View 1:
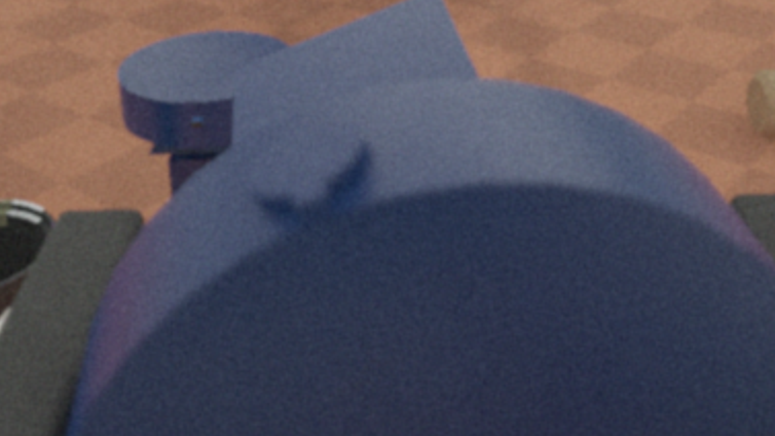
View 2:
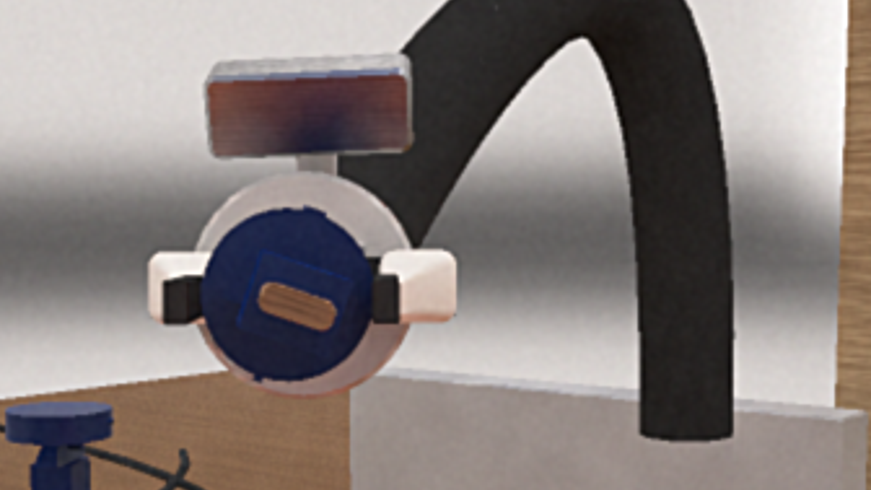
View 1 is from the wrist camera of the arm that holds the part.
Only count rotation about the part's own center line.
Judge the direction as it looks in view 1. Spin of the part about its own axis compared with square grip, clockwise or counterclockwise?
counterclockwise
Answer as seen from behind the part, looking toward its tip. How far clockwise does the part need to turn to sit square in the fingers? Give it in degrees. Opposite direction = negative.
19
